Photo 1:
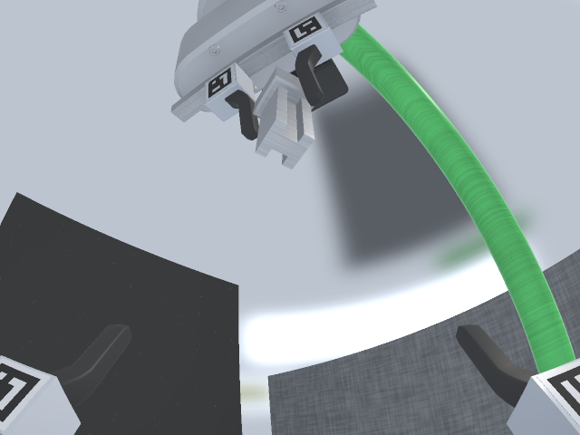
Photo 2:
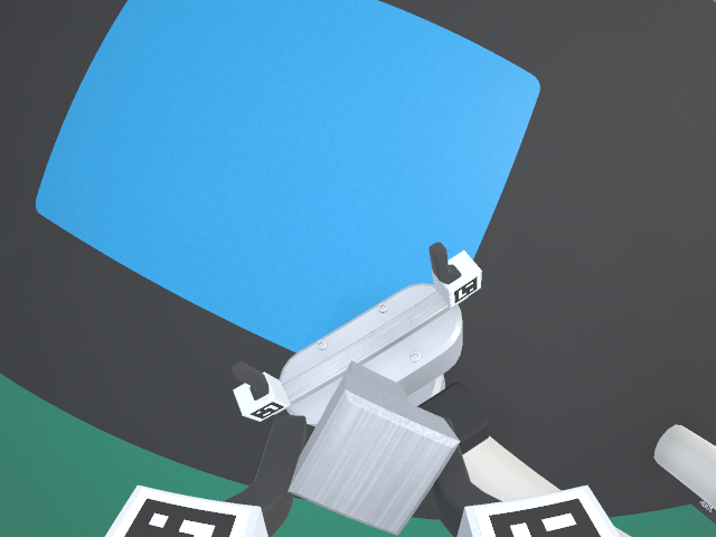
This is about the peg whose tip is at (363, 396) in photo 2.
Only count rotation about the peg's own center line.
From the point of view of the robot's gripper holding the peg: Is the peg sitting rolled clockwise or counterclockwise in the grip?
Clockwise
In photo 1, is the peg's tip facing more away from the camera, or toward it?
Toward
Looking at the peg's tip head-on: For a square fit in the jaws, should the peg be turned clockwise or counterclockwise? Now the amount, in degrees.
27.7° clockwise
